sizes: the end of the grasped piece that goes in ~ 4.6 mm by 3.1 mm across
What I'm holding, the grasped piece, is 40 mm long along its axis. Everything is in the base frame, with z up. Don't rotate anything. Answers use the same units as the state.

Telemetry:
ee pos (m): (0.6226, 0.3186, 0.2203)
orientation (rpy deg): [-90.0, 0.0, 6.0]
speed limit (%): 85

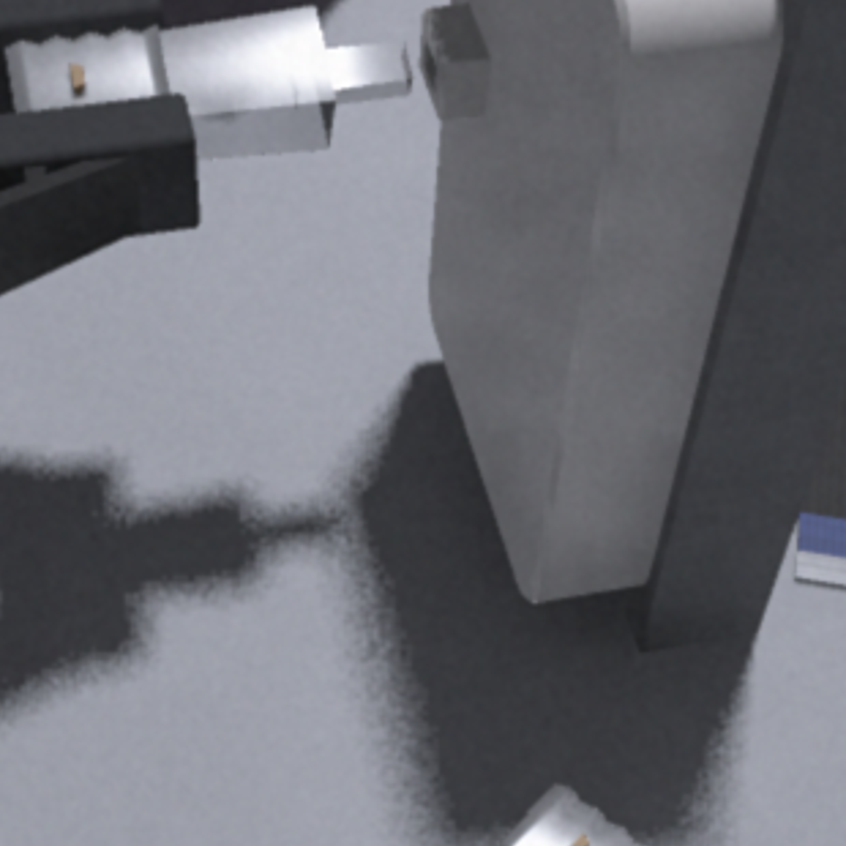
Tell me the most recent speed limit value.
85%
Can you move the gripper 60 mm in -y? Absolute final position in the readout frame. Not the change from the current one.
(0.6226, 0.2586, 0.2203)
